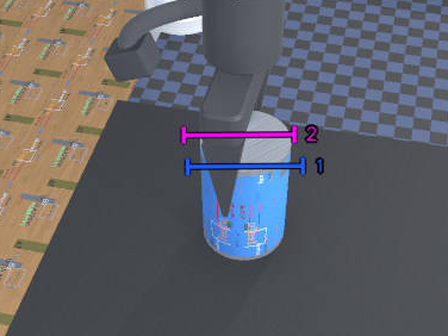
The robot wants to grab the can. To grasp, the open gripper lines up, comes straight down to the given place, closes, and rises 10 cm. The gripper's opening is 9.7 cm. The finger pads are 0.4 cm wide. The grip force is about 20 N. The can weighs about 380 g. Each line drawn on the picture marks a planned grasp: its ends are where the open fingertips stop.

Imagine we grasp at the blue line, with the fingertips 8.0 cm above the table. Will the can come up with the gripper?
Yes.
